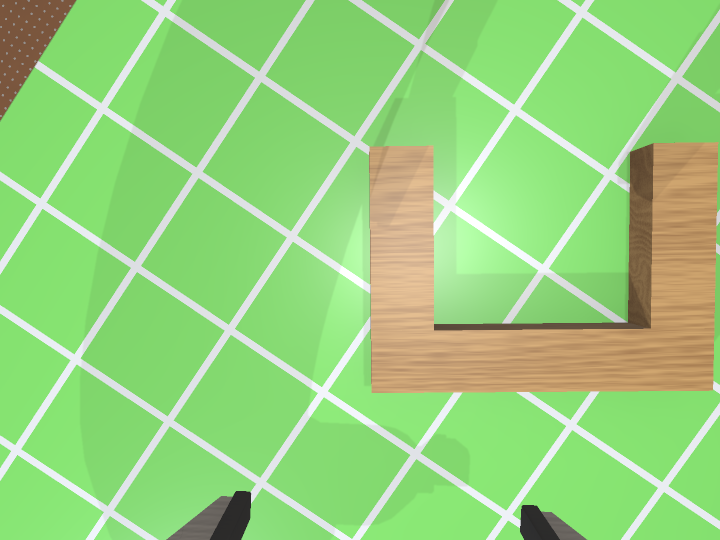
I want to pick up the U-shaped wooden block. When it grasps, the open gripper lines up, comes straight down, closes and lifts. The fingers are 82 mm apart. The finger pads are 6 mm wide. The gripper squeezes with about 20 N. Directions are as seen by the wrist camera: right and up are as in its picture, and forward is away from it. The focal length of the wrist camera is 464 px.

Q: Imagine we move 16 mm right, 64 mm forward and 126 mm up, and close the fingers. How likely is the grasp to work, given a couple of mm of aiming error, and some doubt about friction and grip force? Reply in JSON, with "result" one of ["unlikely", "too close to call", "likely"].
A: {"result": "likely"}
